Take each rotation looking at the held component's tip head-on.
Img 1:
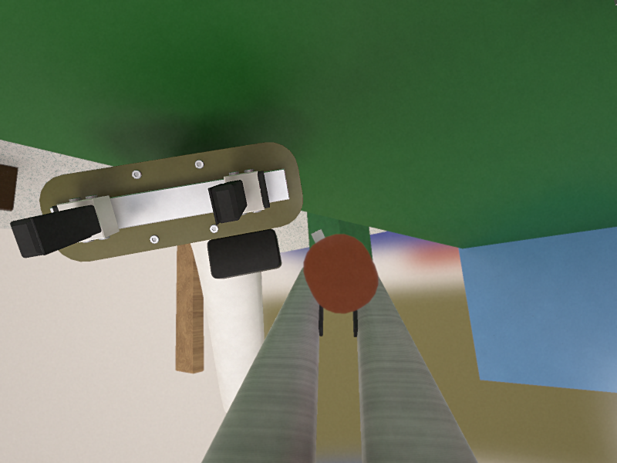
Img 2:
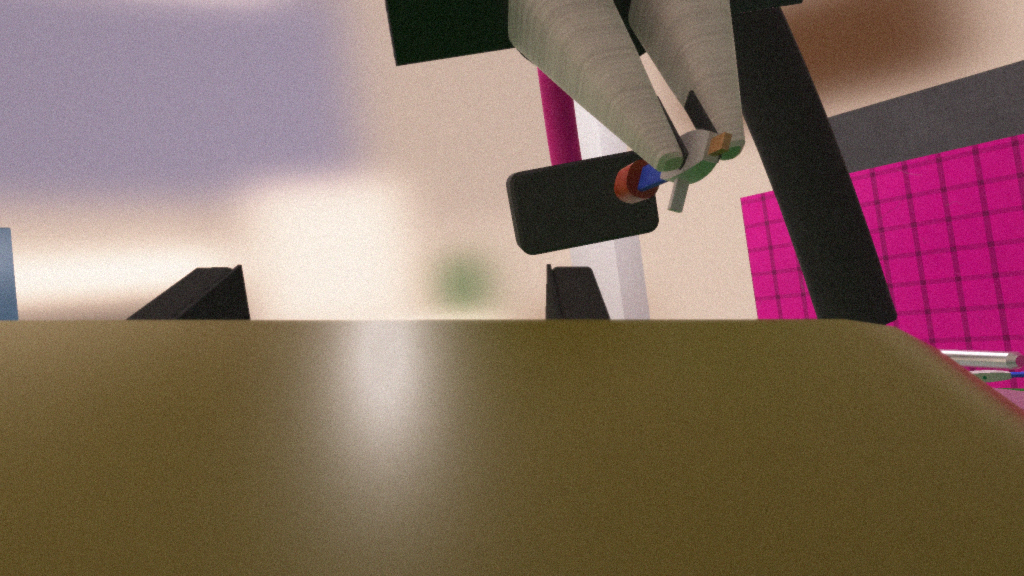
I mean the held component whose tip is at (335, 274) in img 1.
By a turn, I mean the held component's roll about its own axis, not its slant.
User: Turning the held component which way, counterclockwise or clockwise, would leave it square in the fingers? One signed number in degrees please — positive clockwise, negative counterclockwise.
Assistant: -26
